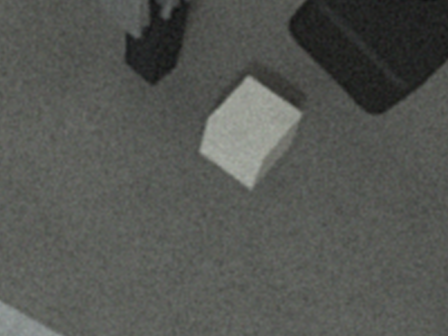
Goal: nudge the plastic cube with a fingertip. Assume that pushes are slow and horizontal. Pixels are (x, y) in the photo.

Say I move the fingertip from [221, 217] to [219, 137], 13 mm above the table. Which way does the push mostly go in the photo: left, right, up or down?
up

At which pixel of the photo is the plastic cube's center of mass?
[250, 133]

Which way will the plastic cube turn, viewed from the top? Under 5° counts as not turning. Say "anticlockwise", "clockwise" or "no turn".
clockwise
